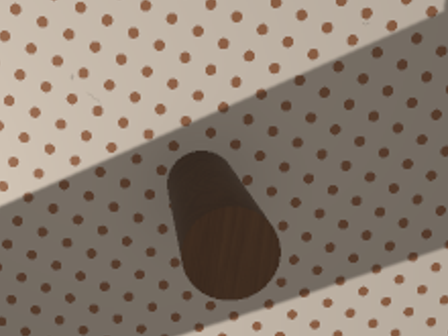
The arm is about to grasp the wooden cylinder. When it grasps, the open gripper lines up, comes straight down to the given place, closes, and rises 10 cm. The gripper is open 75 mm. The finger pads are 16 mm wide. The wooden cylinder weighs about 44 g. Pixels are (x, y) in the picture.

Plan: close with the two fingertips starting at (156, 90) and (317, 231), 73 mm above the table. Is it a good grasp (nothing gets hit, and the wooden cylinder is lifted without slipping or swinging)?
No
